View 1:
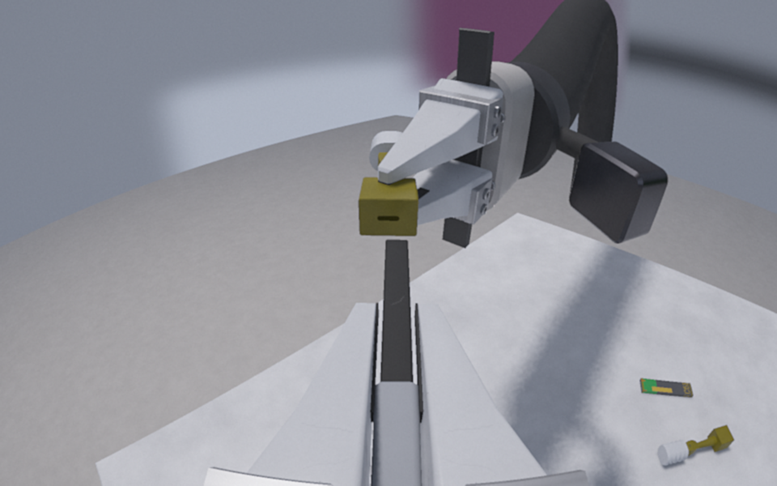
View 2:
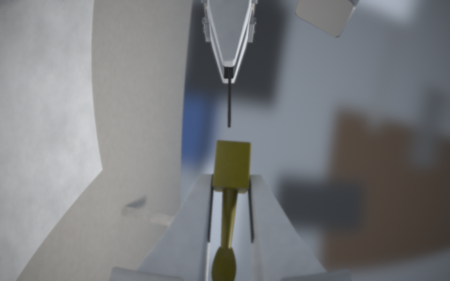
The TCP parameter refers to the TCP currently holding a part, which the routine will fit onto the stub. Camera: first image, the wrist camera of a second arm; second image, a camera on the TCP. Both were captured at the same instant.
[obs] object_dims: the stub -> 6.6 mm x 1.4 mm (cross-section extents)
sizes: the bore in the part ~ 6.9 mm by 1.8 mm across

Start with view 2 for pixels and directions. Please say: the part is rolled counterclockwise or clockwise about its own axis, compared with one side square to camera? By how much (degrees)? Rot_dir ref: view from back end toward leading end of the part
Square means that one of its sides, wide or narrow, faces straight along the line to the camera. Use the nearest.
0°
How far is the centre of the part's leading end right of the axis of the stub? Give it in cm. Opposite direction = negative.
+0.18
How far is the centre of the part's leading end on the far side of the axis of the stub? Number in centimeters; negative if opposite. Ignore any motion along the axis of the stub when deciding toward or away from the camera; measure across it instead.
+0.27
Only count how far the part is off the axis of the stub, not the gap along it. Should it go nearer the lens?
Yes
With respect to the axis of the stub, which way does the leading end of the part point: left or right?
right
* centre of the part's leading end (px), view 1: (388, 218)
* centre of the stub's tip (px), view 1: (396, 240)
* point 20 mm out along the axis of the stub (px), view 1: (396, 206)
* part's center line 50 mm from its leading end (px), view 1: (390, 162)
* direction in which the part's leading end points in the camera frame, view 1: [-0.02, 0.53, -0.85]
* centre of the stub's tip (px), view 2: (229, 125)
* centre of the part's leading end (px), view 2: (233, 148)
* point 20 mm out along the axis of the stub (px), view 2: (228, 172)
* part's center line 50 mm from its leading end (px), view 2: (223, 272)
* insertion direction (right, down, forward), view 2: [0.02, -0.94, 0.34]
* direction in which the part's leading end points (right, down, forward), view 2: [0.08, -0.94, 0.34]
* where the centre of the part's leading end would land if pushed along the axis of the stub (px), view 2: (233, 127)
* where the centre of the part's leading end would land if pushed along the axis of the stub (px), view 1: (387, 235)
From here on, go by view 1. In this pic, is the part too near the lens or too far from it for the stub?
Too near
